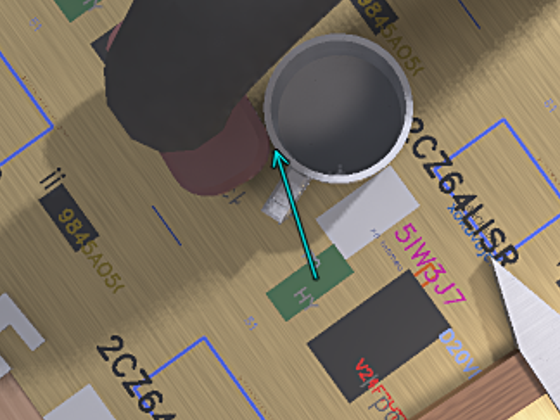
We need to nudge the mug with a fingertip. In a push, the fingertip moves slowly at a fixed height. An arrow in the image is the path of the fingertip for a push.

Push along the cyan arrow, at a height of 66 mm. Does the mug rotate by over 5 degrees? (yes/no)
yes
